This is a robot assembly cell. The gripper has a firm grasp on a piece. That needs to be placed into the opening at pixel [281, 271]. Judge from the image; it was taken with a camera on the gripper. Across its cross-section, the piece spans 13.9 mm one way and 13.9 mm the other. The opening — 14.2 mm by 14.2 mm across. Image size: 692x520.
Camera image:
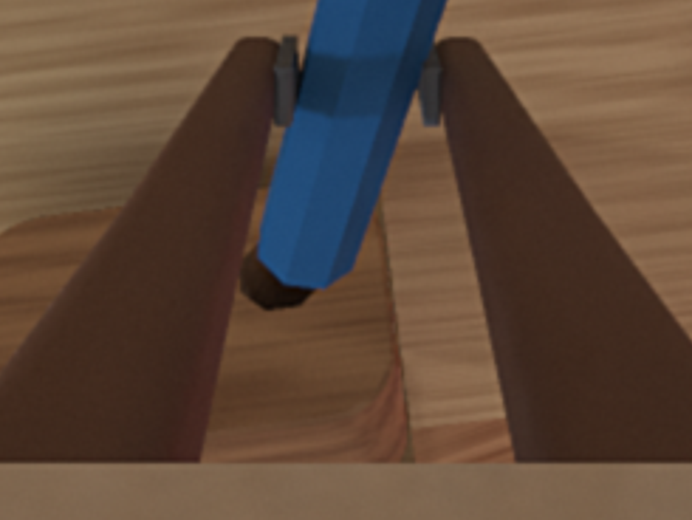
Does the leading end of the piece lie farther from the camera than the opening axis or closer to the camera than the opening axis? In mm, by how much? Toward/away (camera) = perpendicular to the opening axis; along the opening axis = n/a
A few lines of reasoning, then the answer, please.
Tip at [306, 247], opening at [281, 271]
Gap along the axis ≈ 24.1 mm
Pushed straight in, it lands at [324, 326]
Its miss has a component of 64.8 px closer to the camera
Scale that way ≈ 5.31 px/mm
Offset = 64.8 / 5.31 = 12.2 mm
Answer: 12.2 mm closer
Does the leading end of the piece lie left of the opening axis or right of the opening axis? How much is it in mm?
4.7 mm right
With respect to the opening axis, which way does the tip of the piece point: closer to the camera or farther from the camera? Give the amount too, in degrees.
2° closer
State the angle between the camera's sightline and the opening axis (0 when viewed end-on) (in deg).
32
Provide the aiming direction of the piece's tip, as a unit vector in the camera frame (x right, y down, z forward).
[-0.21, 0.71, 0.67]
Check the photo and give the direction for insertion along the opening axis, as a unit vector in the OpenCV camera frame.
[0.09, 0.65, 0.76]
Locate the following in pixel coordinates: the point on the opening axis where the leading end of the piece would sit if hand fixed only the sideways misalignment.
[258, 190]
